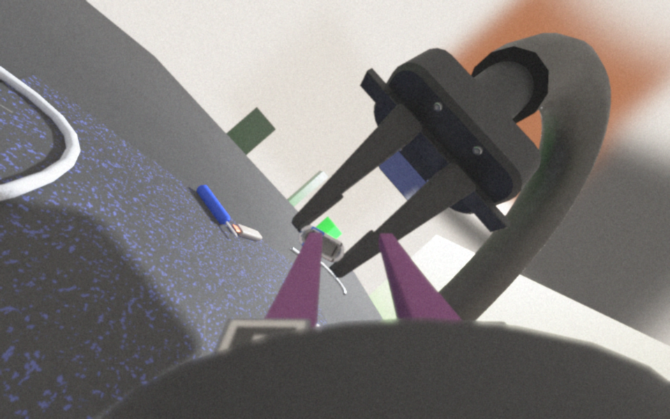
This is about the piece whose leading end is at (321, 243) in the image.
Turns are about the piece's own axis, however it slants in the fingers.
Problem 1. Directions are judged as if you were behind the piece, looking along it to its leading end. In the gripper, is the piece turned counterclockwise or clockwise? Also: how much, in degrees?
Clockwise, 21°

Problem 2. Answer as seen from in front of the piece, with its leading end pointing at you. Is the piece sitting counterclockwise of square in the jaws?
Yes

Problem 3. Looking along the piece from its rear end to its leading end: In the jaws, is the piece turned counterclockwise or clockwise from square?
Clockwise
